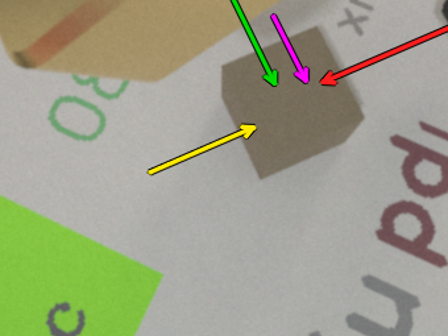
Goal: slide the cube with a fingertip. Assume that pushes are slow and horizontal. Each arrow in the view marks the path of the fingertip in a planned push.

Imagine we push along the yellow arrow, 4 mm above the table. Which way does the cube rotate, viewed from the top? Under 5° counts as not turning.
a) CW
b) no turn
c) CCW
b
